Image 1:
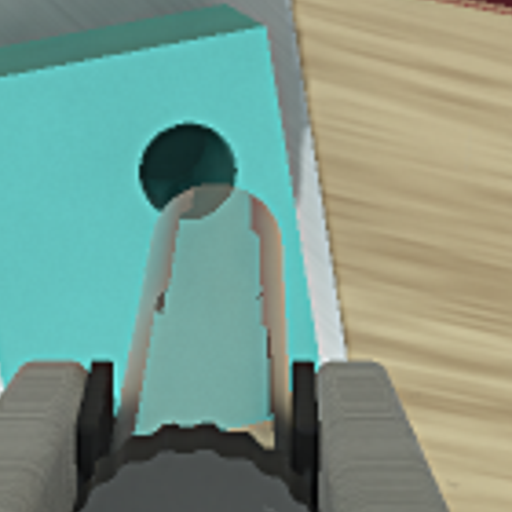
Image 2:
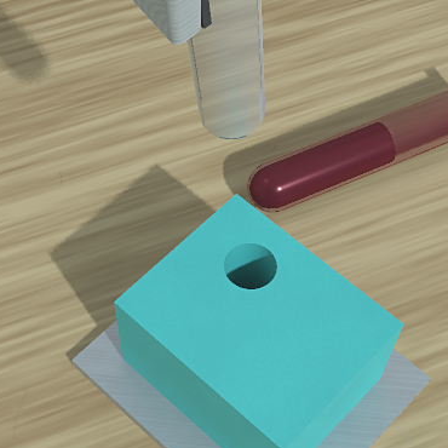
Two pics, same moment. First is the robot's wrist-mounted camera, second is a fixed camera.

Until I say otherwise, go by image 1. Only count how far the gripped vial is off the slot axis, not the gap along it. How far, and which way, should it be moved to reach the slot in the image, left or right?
6.7 mm right

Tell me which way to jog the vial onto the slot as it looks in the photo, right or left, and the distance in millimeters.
Right, 6.7 millimeters

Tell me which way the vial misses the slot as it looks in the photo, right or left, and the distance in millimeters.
Left, 6.7 millimeters

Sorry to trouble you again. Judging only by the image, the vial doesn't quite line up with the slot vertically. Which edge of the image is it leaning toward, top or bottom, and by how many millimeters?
Top, 5.7 mm

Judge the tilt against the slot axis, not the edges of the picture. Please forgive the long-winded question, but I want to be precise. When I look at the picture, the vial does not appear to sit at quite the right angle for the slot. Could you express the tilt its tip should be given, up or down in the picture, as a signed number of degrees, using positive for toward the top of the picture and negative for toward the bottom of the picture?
-5°

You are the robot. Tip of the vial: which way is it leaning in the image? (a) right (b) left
a

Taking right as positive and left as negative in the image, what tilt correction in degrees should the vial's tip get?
-10°
